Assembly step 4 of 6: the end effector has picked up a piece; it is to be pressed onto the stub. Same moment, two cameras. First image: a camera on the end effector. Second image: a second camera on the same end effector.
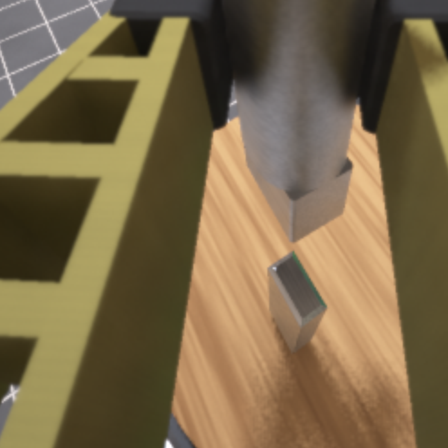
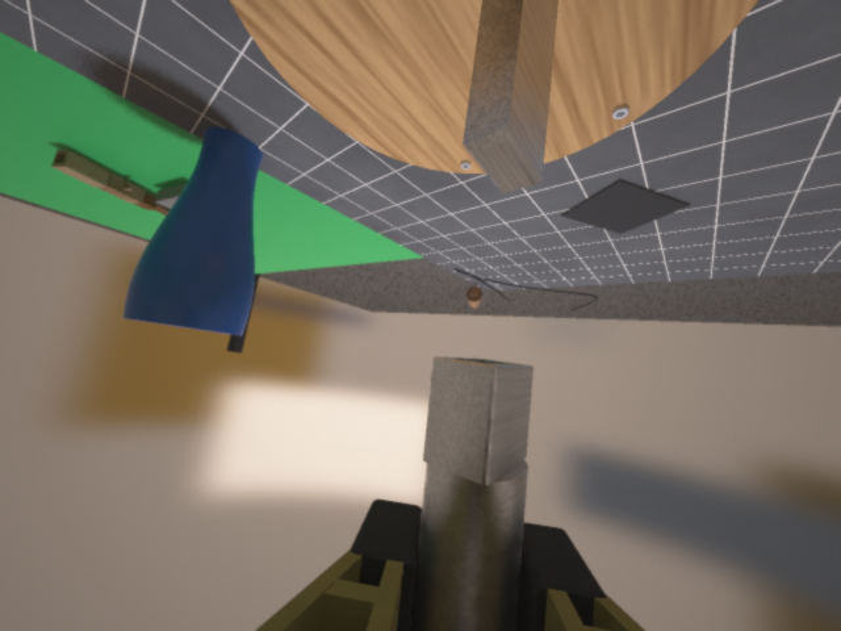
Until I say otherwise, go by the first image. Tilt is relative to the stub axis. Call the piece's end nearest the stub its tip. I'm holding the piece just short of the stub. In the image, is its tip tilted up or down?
Down
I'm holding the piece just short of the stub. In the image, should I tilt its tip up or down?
Up
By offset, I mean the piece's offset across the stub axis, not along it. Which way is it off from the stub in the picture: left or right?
Left
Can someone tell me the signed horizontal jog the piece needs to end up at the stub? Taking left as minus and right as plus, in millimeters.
+1.4 mm
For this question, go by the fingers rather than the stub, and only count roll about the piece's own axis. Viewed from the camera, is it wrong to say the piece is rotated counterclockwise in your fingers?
No
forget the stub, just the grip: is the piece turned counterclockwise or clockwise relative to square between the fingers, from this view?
counterclockwise
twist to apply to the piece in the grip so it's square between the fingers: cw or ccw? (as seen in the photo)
cw
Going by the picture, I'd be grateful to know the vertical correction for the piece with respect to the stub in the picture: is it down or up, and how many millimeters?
Down, 10.6 mm
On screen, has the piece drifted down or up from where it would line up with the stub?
Up
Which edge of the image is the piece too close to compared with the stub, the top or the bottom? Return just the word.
top
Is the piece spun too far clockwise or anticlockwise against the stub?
clockwise
